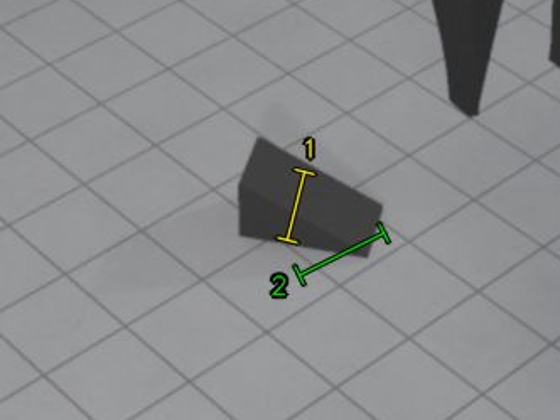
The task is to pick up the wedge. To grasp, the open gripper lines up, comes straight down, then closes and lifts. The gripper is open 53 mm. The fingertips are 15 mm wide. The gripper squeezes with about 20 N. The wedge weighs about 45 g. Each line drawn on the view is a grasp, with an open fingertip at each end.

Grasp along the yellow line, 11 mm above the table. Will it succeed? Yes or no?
Yes
